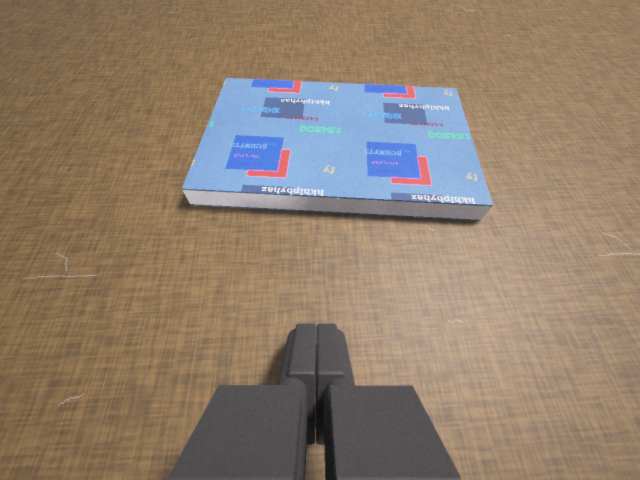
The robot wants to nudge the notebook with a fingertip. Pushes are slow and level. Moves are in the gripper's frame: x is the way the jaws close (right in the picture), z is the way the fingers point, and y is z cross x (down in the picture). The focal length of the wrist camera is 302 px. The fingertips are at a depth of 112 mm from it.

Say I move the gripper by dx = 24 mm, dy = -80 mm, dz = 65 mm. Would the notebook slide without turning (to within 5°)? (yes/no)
no

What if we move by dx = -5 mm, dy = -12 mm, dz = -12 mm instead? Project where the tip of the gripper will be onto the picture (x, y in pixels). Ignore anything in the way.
[300, 333]

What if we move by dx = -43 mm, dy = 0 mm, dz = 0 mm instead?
[200, 349]
